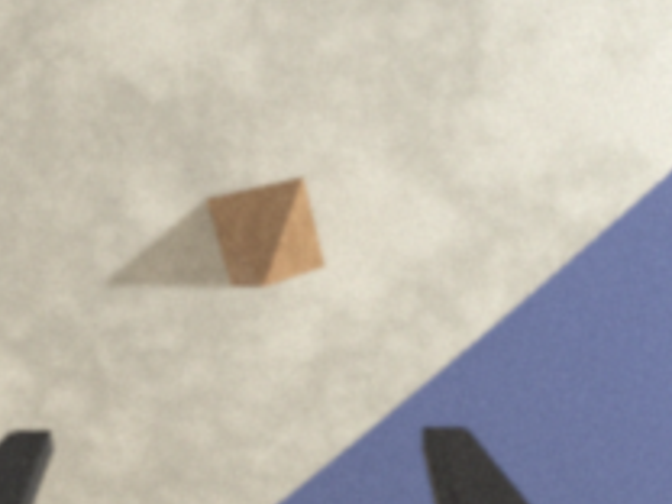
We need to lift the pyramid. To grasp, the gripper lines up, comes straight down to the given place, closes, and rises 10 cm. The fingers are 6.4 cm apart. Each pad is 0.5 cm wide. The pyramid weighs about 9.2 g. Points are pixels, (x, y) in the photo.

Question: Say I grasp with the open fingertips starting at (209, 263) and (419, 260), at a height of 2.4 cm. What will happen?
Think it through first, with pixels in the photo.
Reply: Way in: clear.
The fingers overlap it by 1.8 cm from their tips.
Width at the pads: 1.5 cm
Once gripped, the pads press on it about 20° from head-on.
Weight: about 9.2 g
Center of mass: (265, 245), 0.1 cm horizontally from the middle of where it's gripped
The pads can hold that.
Answer: It's held firmly, and lifts cleanly.
